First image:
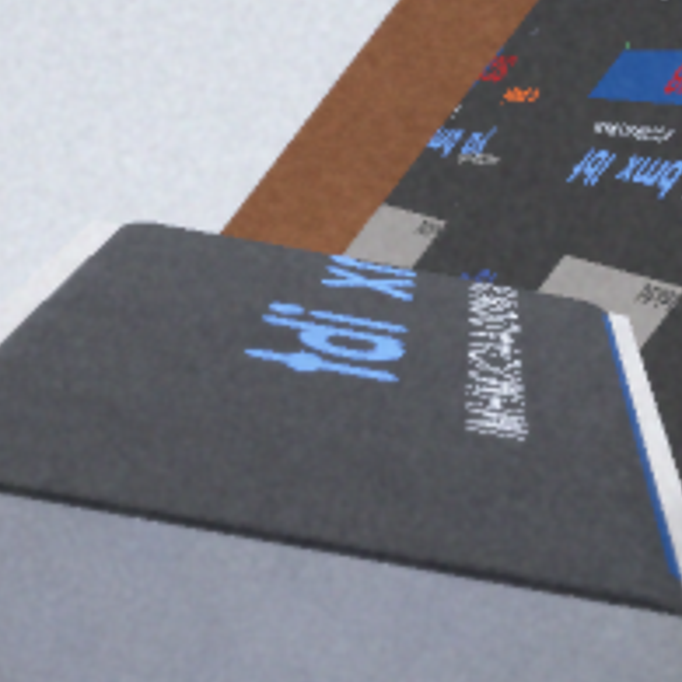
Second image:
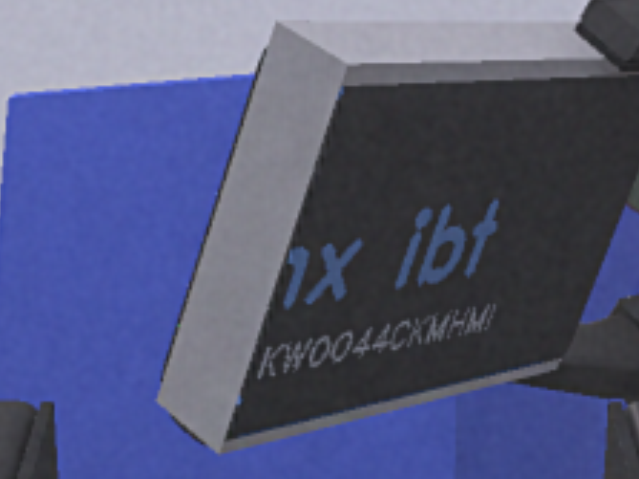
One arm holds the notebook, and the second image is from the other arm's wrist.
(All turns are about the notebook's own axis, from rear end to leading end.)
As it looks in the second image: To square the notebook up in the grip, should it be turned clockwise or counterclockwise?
Clockwise

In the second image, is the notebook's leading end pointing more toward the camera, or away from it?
Toward

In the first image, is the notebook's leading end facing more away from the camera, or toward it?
Away
